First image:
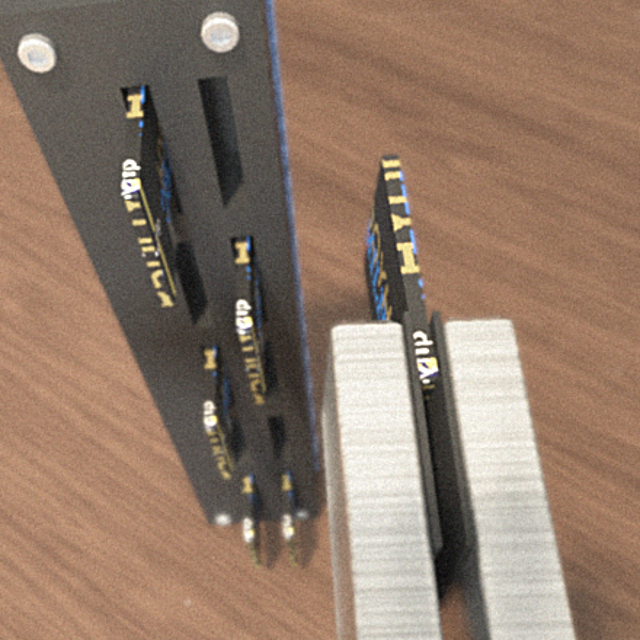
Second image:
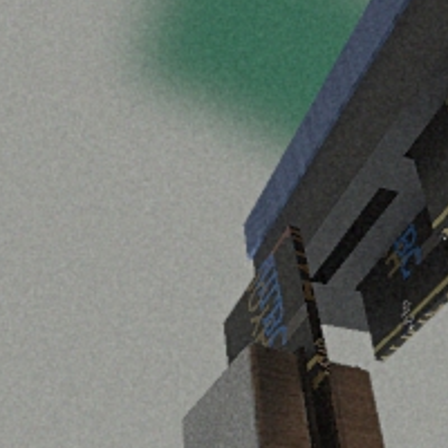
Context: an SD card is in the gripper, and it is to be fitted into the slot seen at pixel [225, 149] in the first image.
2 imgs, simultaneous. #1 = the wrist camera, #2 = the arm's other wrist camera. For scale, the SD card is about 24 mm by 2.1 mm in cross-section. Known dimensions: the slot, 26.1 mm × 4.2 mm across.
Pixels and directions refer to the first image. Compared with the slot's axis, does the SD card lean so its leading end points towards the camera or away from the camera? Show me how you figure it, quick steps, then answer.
If it were straight, the SD card would be seen about 48° from end-on
It's seen about 56° from end-on
Its tail end leans 56 - 48 = 8° away from the camera, so its leading end points towards the camera
Answer: towards

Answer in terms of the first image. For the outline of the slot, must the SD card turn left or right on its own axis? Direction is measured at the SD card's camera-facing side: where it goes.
left

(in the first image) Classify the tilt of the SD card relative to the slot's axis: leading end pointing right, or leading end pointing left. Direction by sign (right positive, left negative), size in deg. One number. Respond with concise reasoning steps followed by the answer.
Leading end at (378, 210)
10 mm back along its center line: (388, 271)
If it were straight, that would be at (384, 266)
The difference has a component of 3.9 px right
At about 7.37 px/mm, that's 3.9 / 7.37 = 0.5 mm
Its tail end leans asin(0.5 / 10) = 3° that way, so its leading end points left
Answer: -3

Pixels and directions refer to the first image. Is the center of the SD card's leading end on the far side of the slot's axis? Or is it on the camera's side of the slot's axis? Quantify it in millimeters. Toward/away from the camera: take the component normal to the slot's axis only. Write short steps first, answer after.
The first image: leading end at (378, 210), slot at (225, 149)
The second image: leading end at (258, 278), slot at (350, 240)
Let g be the gap along the axis, d the offset away from the first image's camera, and s the offset to the right in the first image
s ≈ 21.7 mm
In the first image it looks 8.1 mm out along the axis: 0.69 g + 0.72 d - 0.09 s = 8.1
In the second image it looks 1.8 mm out along the axis: 0.75 g - 0.5 d - 0.44 s = 1.8
Solving: g = 14.9 mm, d = -0.3 mm
Answer: 0.3 mm to the camera's side
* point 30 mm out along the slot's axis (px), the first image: (227, 311)
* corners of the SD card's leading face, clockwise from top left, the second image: (288, 224), (299, 227), (232, 324), (223, 322)
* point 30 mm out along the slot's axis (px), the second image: (377, 365)
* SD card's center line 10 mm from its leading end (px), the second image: (264, 317)
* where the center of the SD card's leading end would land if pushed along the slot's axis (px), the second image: (250, 218)
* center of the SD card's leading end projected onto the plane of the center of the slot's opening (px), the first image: (369, 134)
